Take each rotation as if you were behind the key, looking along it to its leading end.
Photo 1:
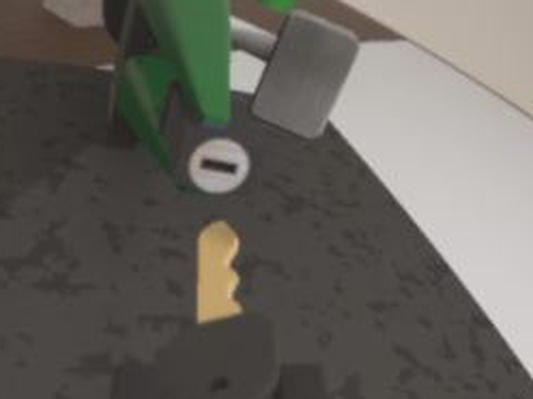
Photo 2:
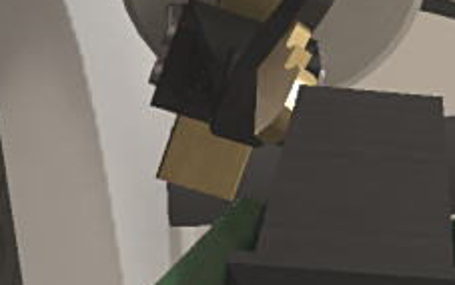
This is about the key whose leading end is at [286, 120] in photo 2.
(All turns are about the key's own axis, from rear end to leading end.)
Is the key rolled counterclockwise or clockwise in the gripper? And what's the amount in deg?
counterclockwise, 18°

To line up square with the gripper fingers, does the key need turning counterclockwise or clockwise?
clockwise

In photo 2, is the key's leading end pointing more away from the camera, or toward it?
toward
